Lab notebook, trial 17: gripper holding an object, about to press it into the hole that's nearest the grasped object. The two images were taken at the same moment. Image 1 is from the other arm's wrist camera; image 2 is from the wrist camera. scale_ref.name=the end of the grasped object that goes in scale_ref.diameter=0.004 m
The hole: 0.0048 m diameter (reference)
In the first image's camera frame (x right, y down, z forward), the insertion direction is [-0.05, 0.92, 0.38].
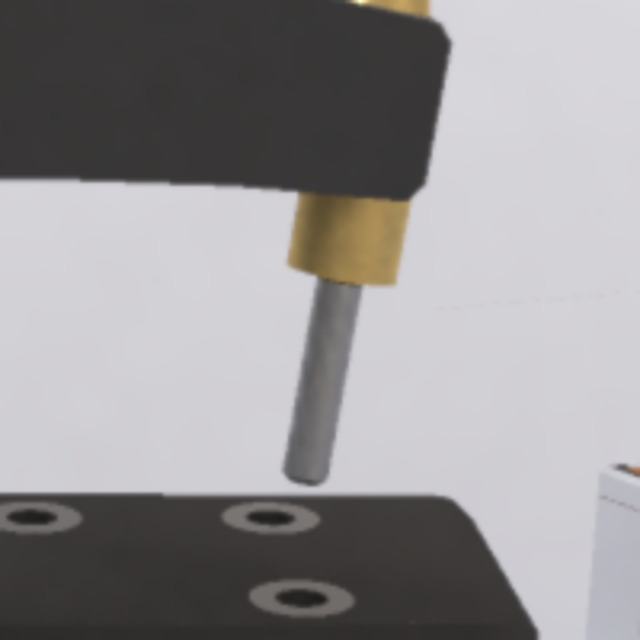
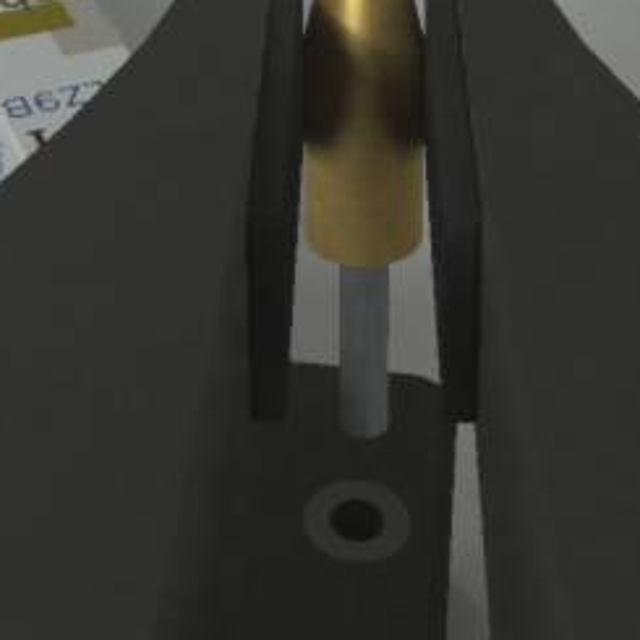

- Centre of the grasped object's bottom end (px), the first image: [303, 481]
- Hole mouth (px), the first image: [301, 598]
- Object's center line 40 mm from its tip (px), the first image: [389, 7]
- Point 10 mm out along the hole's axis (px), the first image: [306, 488]
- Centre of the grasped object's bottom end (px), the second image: [364, 429]
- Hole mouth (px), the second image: [357, 520]
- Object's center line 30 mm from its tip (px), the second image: [363, 98]
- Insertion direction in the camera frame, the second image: [-0.06, 0.89, 0.46]
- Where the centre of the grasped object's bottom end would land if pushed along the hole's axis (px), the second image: [355, 522]
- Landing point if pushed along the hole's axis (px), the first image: [298, 598]
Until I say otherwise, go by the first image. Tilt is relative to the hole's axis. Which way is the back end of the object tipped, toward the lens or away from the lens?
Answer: Away from the lens
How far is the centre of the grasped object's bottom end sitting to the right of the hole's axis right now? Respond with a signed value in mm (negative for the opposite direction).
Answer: 0
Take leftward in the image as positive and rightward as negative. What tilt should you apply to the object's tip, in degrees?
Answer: -8°
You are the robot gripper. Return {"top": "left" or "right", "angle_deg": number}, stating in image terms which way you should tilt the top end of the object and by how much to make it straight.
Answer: {"top": "left", "angle_deg": 8}
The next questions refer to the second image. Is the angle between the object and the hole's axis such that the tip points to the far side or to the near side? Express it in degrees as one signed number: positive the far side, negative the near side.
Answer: -8
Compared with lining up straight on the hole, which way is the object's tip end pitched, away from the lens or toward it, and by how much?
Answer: Toward the lens, 8°
